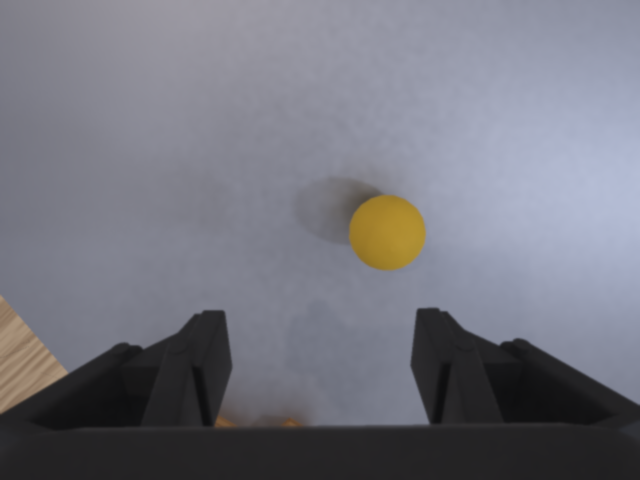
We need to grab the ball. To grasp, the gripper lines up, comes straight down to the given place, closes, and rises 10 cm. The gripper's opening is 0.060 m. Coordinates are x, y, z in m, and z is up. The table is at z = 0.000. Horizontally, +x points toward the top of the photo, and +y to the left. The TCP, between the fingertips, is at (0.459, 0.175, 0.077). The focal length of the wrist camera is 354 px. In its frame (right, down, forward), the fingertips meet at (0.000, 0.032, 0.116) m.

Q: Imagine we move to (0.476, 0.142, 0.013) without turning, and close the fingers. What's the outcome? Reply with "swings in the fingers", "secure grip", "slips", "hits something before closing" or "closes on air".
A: secure grip

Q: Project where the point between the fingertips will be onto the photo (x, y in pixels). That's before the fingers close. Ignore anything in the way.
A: (390, 224)

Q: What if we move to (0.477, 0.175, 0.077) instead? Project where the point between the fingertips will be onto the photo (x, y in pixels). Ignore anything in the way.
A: (321, 291)

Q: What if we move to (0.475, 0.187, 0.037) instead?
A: (292, 246)

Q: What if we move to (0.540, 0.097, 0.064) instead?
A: (607, 68)

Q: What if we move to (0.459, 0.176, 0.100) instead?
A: (317, 395)
